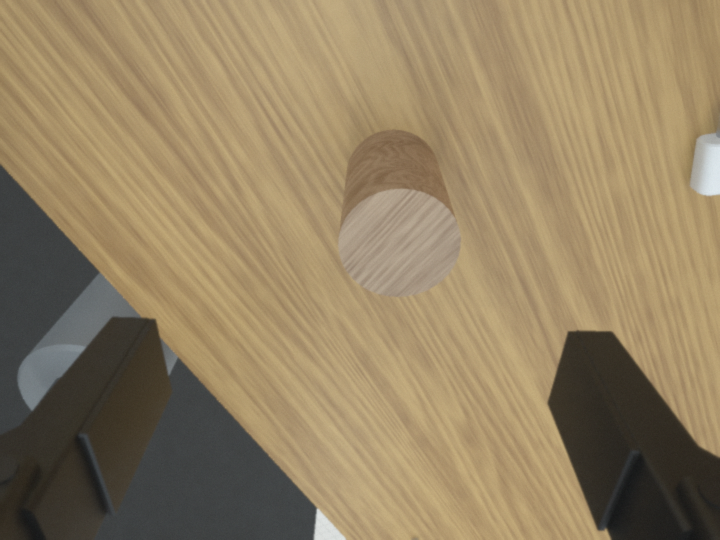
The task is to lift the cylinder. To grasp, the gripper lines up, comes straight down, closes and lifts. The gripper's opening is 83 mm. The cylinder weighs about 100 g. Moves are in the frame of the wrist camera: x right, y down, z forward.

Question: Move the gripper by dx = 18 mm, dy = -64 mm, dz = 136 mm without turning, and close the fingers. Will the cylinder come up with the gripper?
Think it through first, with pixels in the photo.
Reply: Open fingertips: (310, 175) and (485, 179)
Their height above the table: 42 mm
Way in: clear.
The fingers overlap it by 41 mm from their tips.
Width at the pads: 49 mm
Once gripped, the pads press on it about 15° from head-on.
Weight: about 100 g
Center of mass: (395, 205), 16 mm horizontally from the middle of where it's gripped
The pads can hold that.
Answer: Yes
